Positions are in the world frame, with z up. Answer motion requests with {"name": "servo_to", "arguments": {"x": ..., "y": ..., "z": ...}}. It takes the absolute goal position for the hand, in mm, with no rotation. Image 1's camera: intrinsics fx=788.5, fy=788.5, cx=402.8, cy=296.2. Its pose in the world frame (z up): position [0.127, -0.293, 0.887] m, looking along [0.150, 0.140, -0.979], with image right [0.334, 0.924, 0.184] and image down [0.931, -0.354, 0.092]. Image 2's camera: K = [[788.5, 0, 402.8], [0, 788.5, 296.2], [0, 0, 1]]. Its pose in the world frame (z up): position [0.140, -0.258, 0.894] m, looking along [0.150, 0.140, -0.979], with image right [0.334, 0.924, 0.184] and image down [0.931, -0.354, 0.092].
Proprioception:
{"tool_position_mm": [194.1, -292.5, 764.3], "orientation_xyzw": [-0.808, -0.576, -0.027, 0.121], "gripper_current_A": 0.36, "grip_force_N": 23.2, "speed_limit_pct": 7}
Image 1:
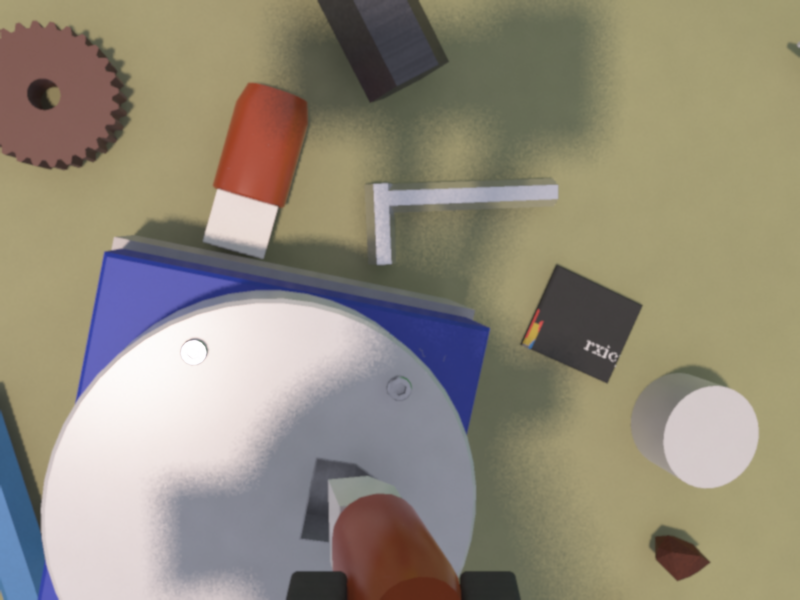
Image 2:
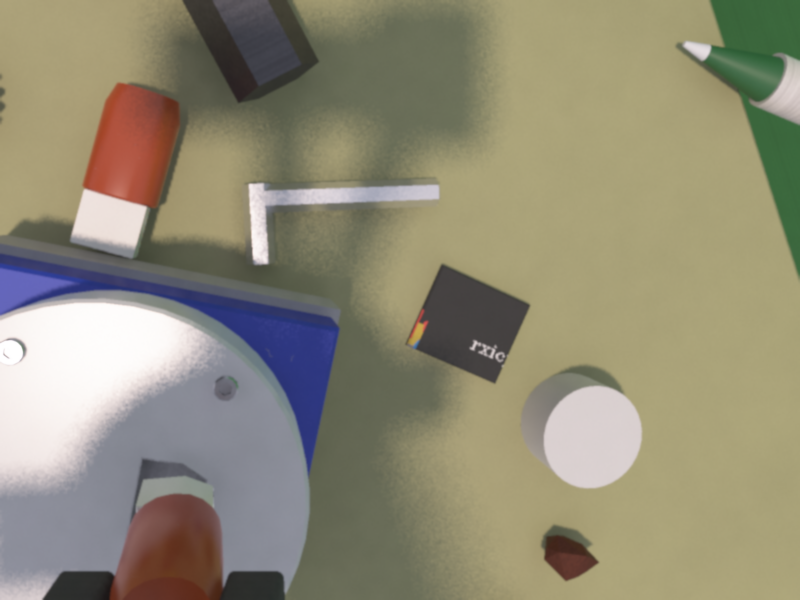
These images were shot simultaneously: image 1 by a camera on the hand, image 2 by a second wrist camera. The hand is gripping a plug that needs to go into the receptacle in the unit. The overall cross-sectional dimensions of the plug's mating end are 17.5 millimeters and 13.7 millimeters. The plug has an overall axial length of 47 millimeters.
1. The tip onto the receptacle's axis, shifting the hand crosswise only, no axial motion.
{"name": "servo_to", "arguments": {"x": 193.0, "y": -295.8, "z": 764.3}}
